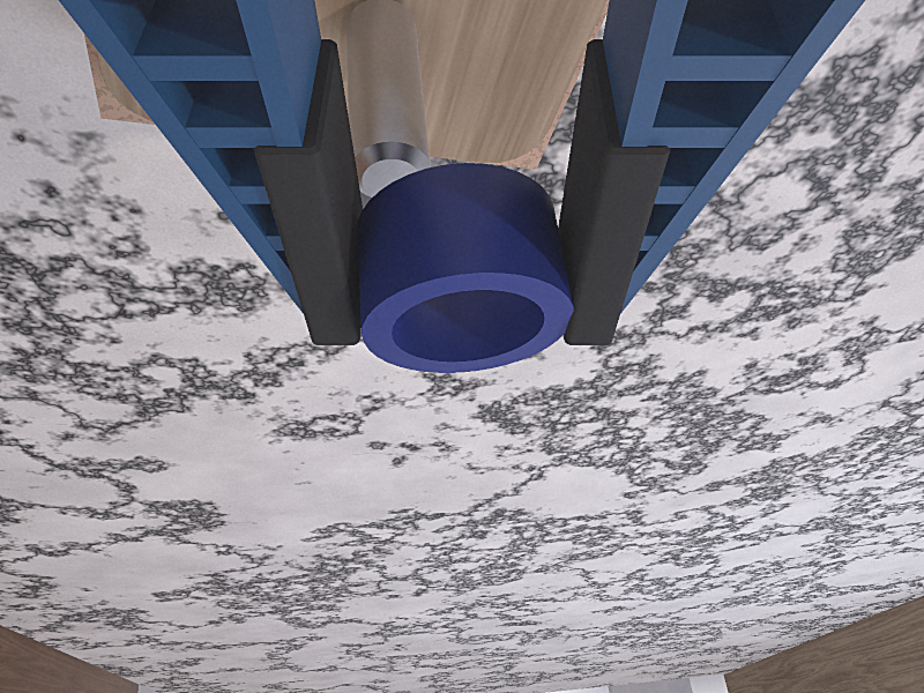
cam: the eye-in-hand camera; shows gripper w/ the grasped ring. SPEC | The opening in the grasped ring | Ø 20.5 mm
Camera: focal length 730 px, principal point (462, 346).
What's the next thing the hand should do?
Swing the grasped ring's back end 6 deg nearer to the camera, pivoting on its leading end. Move the grasped ring 9.2 mm to the left and 6.3 mm further from the camera. Then guide it straight on.
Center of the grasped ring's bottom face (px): (456, 227)
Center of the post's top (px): (391, 180)
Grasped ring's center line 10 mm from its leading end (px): (463, 287)
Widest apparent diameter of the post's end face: 58 px
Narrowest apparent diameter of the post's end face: 42 px
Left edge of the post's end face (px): (362, 183)
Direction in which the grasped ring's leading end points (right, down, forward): [-0.10, -0.90, 0.43]
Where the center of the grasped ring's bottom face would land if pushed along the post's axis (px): (446, 146)
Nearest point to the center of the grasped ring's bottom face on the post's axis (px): (396, 260)
